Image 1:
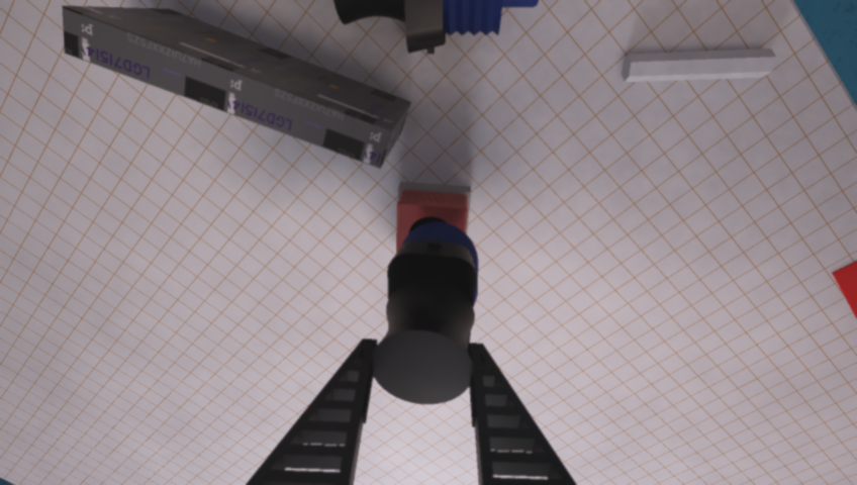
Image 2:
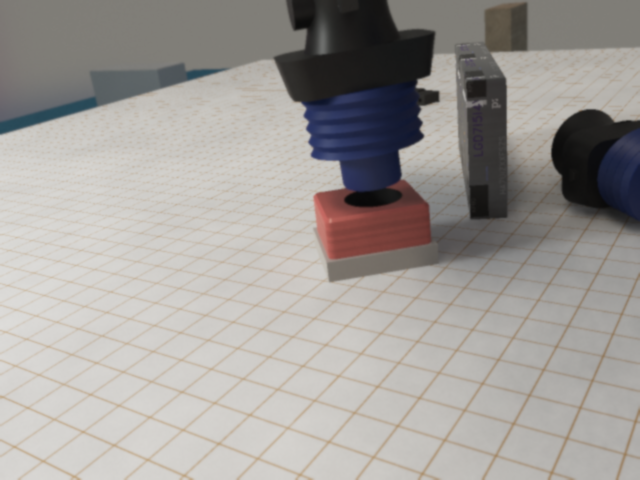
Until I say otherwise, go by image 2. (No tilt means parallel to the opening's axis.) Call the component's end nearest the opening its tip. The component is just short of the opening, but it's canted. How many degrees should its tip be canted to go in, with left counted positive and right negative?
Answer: +3°
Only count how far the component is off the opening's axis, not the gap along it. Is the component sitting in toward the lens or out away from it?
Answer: in
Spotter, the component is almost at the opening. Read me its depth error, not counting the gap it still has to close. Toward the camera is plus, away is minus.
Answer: +6 mm
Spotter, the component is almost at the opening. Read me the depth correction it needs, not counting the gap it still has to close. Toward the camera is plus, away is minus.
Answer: -6 mm
